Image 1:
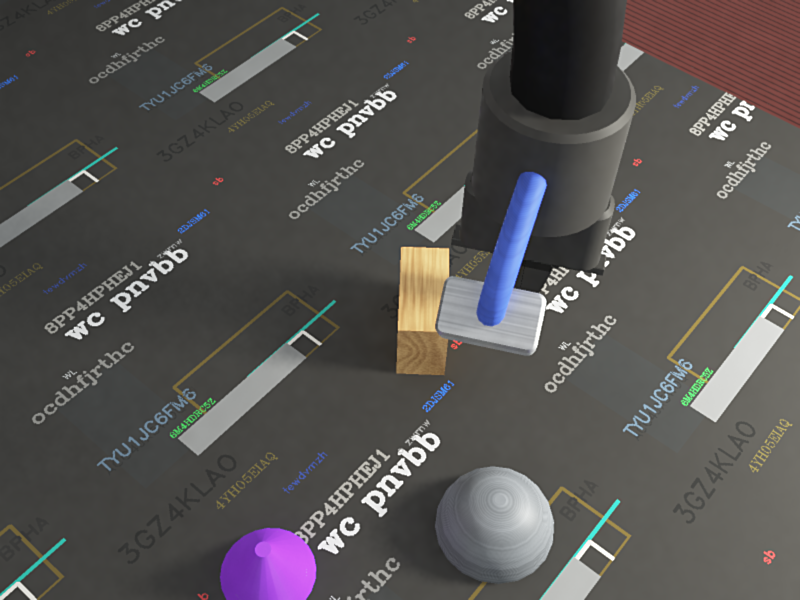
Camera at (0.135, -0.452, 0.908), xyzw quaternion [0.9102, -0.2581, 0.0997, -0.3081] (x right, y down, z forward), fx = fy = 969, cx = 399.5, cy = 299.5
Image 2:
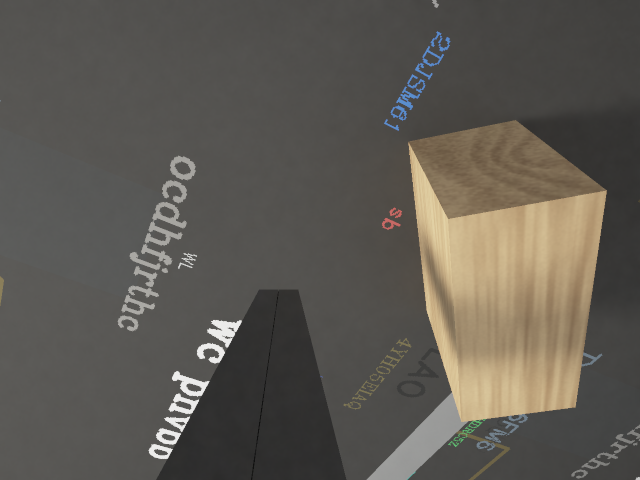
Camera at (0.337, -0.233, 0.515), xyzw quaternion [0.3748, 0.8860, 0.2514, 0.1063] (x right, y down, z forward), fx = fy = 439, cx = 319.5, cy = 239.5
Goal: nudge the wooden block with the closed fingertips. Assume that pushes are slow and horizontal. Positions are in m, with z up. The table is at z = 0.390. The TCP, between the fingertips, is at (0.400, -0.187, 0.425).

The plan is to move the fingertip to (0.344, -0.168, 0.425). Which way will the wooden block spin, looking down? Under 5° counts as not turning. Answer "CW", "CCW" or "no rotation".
CW
